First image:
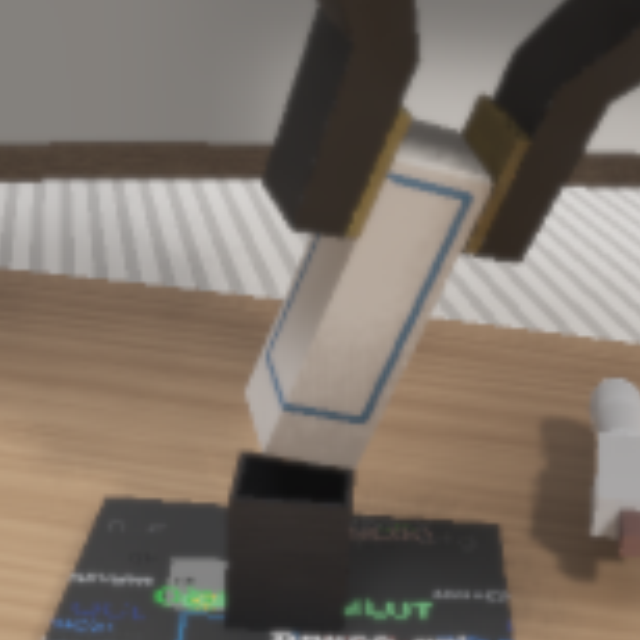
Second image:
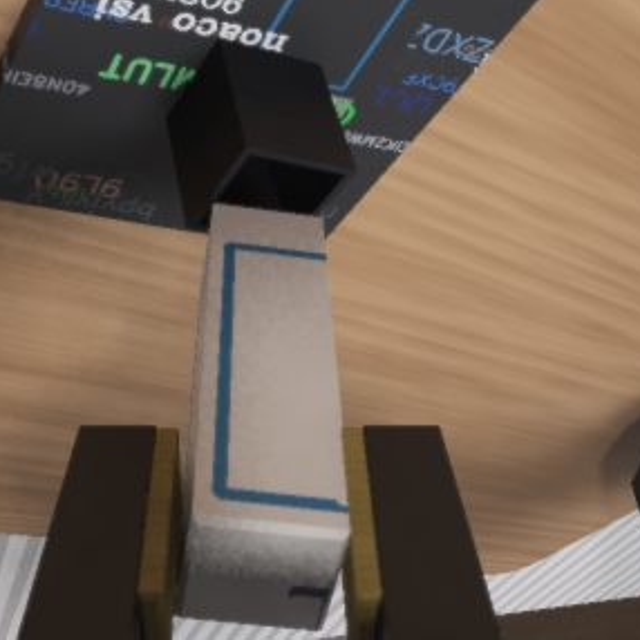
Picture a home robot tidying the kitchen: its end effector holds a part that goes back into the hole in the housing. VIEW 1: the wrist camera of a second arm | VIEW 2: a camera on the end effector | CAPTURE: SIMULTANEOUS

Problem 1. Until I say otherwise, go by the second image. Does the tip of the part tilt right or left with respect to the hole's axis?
right

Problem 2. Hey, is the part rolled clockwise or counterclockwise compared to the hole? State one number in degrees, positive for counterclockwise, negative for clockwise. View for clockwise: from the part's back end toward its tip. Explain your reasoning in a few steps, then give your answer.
Across its tip, its midline runs from [211, 245] to [307, 257]
Matched to the hole, that would run from [216, 233] to [302, 269]
So it's rolled about 19° counterclockwise
So: 19

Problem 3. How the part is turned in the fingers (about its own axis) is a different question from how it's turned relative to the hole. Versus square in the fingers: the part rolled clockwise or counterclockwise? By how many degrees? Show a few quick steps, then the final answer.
Across its tip, its midline runs from [211, 245] to [307, 257]
Square in the fingers, that would run from [211, 251] to [308, 251]
So it's rolled about 9° clockwise
So: 9° clockwise

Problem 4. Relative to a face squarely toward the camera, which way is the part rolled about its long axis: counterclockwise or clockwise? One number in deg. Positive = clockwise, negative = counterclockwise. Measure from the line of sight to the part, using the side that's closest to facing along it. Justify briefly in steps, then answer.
Across its tip, its midline runs from [211, 245] to [307, 257]
Square to the camera, that would run from [211, 251] to [308, 251]
So it's rolled about 9° clockwise
So: 9

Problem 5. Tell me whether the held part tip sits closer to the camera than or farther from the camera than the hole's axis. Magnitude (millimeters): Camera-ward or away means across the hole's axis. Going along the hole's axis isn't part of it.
4.6 mm farther

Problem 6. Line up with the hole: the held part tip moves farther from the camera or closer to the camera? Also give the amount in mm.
4.6 mm closer

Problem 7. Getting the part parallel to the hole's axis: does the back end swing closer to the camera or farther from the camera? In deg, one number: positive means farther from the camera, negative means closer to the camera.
20

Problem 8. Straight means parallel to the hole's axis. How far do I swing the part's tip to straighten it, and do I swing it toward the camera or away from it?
20°, toward the camera
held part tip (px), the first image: [298, 433]
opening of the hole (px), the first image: [294, 478]
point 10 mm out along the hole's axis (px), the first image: [297, 420]
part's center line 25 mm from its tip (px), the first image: [354, 308]
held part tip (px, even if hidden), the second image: [259, 251]
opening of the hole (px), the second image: [271, 200]
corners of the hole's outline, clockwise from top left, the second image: [249, 154], [346, 174], [290, 240], [197, 224]
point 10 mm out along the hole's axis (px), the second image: [285, 254]
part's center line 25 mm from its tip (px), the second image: [259, 370]
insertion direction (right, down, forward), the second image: [-0.20, -0.72, 0.67]
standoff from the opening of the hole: 5.4 mm
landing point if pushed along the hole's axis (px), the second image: [252, 222]
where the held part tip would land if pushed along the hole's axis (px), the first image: [296, 464]

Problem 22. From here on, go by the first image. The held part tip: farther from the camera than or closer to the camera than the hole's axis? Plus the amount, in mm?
5.8 mm farther

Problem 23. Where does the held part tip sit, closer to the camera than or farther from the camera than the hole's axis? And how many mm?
5.8 mm farther
